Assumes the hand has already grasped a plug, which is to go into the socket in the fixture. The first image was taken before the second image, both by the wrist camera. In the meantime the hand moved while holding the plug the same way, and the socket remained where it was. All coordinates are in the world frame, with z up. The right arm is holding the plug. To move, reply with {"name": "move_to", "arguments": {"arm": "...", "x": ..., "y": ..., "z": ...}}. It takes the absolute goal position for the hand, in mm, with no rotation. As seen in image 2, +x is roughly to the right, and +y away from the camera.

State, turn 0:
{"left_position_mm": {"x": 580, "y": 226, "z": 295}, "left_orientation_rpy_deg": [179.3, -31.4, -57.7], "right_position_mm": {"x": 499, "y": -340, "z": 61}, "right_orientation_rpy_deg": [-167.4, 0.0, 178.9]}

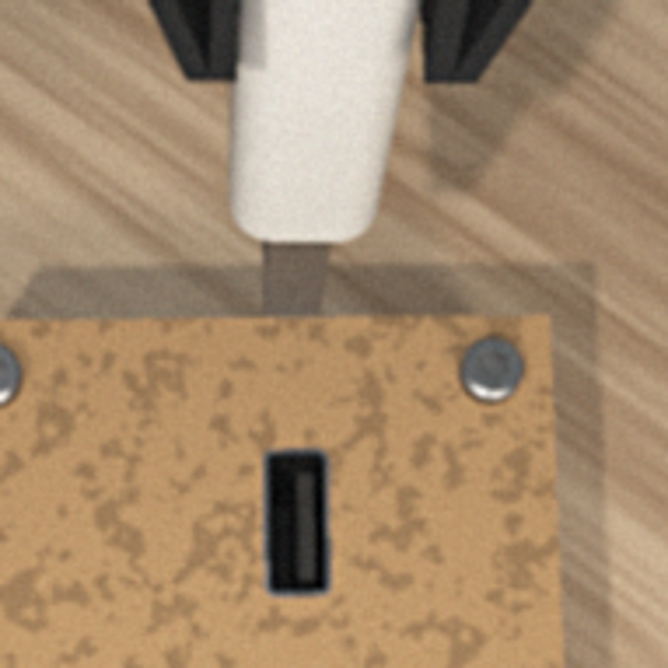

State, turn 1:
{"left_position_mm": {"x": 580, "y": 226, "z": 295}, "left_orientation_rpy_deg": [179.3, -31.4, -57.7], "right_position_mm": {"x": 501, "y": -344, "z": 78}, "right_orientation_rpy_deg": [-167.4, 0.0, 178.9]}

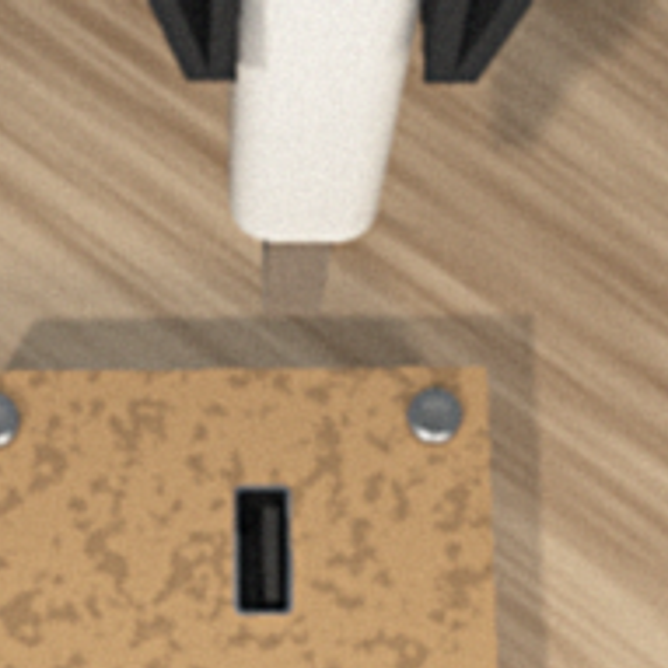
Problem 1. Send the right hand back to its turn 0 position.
{"name": "move_to", "arguments": {"arm": "right", "x": 499, "y": -340, "z": 61}}

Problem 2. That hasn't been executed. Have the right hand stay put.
{"name": "move_to", "arguments": {"arm": "right", "x": 501, "y": -344, "z": 78}}

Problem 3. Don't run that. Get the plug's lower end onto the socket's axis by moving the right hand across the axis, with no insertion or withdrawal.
{"name": "move_to", "arguments": {"arm": "right", "x": 500, "y": -355, "z": 78}}
